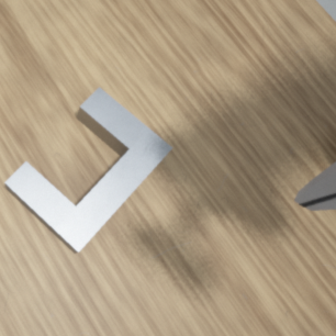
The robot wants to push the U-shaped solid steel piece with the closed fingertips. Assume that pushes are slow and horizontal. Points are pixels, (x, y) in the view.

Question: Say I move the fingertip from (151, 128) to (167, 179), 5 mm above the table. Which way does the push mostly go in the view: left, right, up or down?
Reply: down

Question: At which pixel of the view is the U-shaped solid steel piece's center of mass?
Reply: (94, 175)

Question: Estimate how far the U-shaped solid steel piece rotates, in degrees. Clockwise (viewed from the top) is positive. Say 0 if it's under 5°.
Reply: 16
